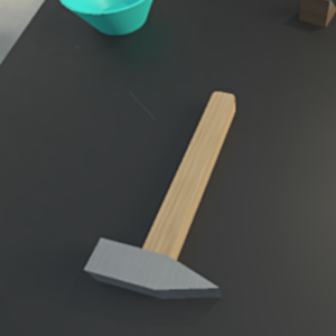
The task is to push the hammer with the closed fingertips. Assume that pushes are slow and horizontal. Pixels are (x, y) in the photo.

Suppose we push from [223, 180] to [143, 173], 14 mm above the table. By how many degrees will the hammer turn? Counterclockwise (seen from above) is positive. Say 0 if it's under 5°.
38
